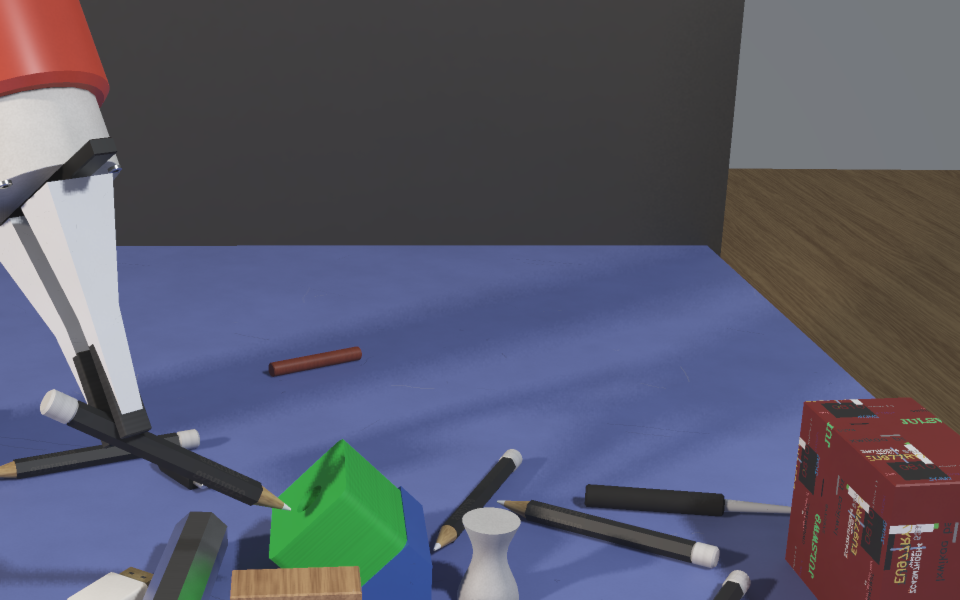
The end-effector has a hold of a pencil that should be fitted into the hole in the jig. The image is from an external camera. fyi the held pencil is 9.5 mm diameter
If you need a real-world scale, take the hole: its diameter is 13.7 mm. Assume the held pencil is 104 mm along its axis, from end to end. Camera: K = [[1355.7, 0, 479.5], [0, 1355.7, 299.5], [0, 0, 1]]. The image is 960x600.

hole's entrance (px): (309, 498)
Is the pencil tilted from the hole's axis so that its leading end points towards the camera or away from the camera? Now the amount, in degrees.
away, 11°
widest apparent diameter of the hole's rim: 35 px
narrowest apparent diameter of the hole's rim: 10 px
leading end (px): (290, 509)
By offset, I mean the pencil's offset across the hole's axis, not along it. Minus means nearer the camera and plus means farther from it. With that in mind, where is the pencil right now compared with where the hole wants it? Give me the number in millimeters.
-15.7 mm
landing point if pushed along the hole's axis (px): (305, 522)
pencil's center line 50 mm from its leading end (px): (179, 460)
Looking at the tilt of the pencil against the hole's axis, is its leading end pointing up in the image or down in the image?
up
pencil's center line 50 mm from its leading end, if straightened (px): (194, 426)
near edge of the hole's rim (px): (313, 502)
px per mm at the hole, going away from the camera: 0.8
